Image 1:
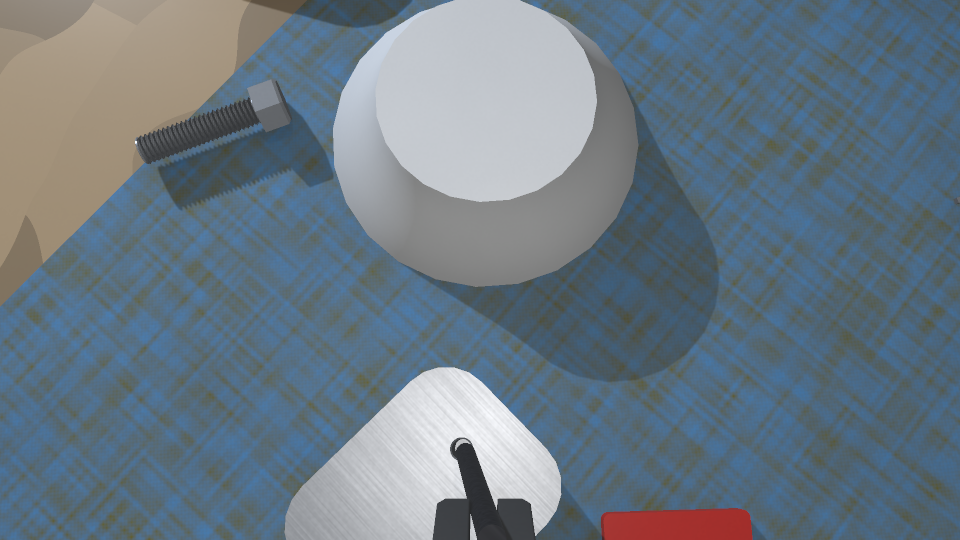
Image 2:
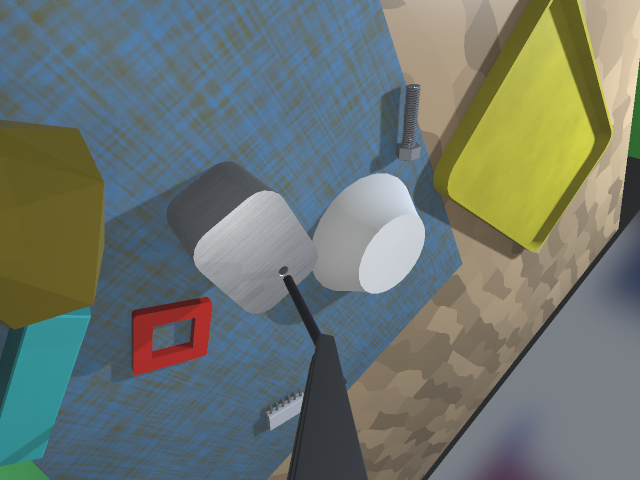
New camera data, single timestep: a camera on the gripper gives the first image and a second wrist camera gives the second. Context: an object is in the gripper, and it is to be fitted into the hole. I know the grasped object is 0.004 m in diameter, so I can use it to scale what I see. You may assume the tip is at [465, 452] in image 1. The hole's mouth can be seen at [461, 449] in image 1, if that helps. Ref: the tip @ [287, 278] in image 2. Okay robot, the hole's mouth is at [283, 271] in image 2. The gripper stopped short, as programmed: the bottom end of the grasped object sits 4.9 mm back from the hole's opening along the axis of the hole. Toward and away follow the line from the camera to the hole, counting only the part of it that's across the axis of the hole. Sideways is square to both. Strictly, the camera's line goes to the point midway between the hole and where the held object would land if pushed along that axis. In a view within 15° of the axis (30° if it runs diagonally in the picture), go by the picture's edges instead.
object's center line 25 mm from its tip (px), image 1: [475, 484]
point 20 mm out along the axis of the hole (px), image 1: [459, 450]
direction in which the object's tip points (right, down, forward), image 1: [-0.09, 0.01, 1.00]
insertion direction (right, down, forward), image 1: [0.00, 0.21, 0.98]
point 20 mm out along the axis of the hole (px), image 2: [308, 296]
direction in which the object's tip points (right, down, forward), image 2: [-0.38, -0.53, 0.76]
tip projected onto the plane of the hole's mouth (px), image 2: [282, 272]
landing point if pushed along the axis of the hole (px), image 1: [465, 452]
